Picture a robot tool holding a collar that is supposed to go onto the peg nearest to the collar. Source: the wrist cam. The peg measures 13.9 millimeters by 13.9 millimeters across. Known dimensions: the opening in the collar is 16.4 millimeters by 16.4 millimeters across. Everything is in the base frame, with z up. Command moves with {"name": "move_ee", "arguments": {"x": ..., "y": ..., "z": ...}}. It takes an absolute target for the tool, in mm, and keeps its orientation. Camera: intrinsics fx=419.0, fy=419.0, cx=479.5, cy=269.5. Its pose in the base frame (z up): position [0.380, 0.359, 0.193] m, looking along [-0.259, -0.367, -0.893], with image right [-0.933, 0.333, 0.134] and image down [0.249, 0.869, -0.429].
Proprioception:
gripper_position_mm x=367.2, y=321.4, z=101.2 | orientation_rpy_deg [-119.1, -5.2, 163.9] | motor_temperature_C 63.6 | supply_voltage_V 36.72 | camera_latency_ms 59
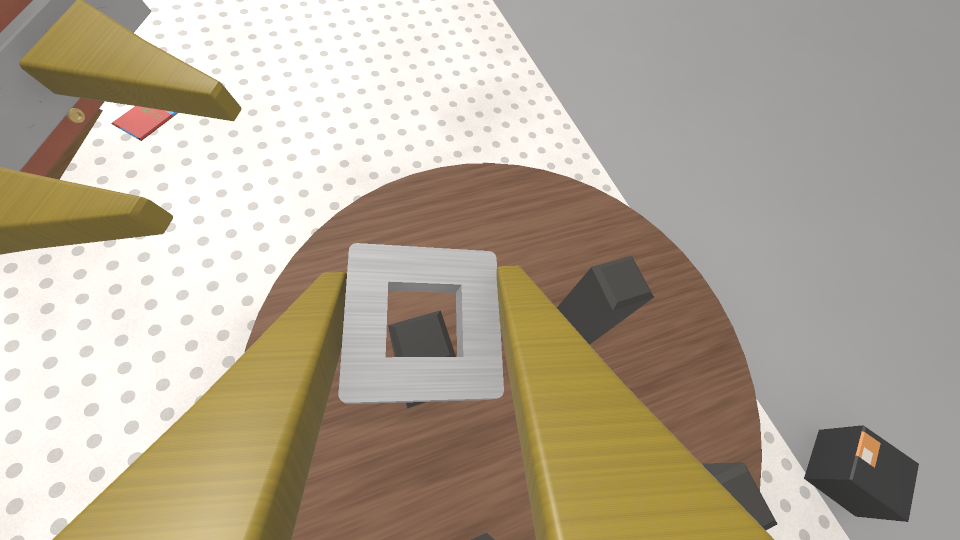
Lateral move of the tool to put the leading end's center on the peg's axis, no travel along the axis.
{"name": "move_ee", "arguments": {"x": 367.4, "y": 322.9, "z": 101.2}}
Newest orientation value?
[-119.1, -5.2, 163.9]
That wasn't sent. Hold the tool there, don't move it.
{"name": "move_ee", "arguments": {"x": 367.2, "y": 321.4, "z": 101.2}}
